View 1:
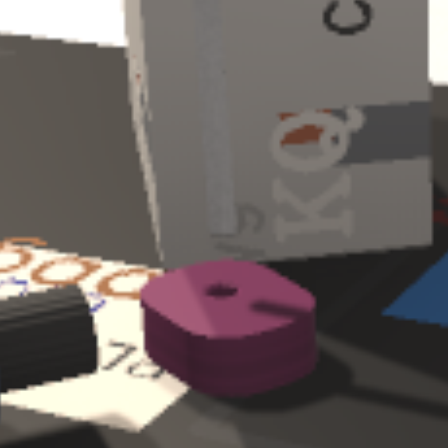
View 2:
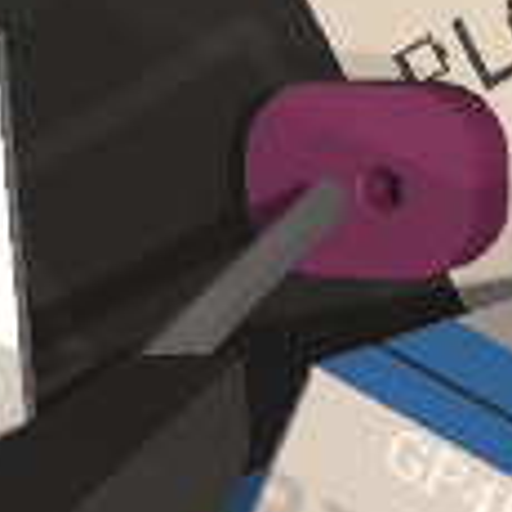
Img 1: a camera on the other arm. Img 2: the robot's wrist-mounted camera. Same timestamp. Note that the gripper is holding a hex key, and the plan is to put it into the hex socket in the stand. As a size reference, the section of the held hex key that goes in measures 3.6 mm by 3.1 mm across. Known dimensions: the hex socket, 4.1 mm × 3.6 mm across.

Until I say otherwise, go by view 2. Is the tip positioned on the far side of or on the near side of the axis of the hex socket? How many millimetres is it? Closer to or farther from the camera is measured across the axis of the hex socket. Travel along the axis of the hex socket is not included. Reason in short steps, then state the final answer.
View 2: tip at (328, 197), hex socket at (379, 190)
View 1: tip at (223, 234), hex socket at (222, 289)
Let g be the gap along the axis, d the offset away from view 2's camera, and s the offset downward in view 2
s ≈ -0.3 mm
In view 2 it looks 4.3 mm out along the axis: 0.45 g + 0.9 d = 4.3
In view 1 it looks 6.5 mm out along the axis: 0.91 g - 0.3 d + 0.27 s = 6.5
Solving: g = 7.6 mm, d = 1.0 mm
=> 1.0 mm to the far side

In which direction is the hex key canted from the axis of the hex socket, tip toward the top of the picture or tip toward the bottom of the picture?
up

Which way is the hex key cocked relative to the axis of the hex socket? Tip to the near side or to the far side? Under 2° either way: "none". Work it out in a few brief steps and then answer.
Tip at (328, 197)
30 mm back along its center line: (237, 289)
If it were straight, that would be at (144, 236)
The difference has a component of 71.6 px to the near side
At about 11.9 px/mm, that's 71.6 / 11.9 = 6.0 mm
Its back end leans asin(6.0 / 30) = 12° that way, so its tip points to the far side
=> far side

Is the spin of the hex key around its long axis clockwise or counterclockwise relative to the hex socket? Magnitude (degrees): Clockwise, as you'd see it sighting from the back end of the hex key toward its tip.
Unclear from this view: somewhere between 20° clockwise and 8° counterclockwise. A closer look or another angle would help.

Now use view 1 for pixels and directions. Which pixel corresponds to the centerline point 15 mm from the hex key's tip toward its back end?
(214, 106)

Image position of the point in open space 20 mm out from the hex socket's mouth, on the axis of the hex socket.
(211, 132)

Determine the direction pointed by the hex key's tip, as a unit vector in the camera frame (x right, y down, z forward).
[0.06, 0.98, 0.18]

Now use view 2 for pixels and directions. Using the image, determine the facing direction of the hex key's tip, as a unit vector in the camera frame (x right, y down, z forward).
[0.02, -0.23, 0.97]

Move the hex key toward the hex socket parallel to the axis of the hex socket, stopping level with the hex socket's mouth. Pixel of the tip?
(368, 189)

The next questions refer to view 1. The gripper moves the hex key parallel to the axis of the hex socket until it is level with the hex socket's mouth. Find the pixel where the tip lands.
(227, 292)

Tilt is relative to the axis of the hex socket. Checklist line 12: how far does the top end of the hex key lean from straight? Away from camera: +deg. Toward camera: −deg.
15°

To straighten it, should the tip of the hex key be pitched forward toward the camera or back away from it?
The tip should be pitched back away from the camera.
